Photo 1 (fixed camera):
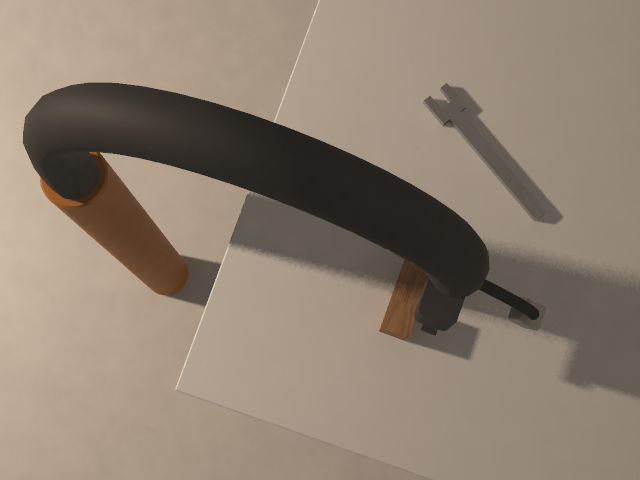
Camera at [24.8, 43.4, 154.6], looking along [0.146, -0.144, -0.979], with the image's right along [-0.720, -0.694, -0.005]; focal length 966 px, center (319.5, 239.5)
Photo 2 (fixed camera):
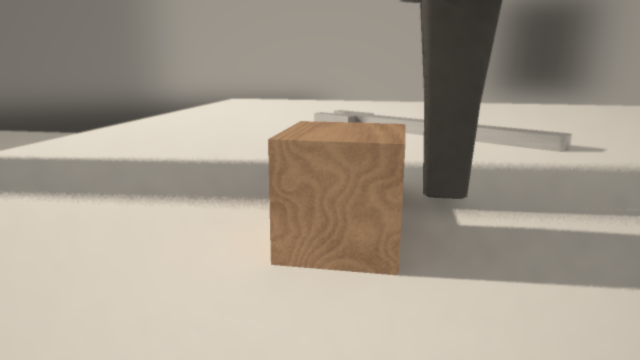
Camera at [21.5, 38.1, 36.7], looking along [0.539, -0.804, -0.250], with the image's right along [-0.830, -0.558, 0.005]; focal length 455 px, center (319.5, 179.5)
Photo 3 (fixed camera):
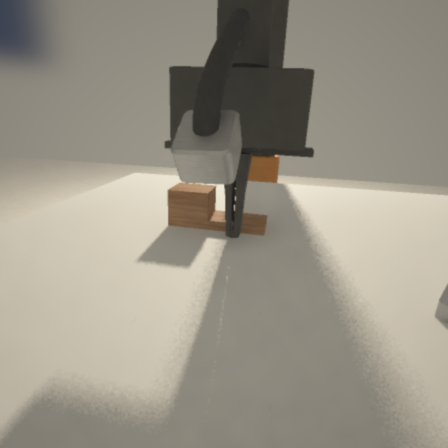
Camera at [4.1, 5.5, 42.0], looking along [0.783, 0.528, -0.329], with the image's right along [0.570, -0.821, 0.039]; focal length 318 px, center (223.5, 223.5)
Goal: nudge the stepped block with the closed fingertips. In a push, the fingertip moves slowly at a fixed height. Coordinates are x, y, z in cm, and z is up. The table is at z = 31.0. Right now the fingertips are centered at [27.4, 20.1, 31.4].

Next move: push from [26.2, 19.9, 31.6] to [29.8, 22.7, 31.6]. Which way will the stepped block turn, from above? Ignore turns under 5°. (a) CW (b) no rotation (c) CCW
c
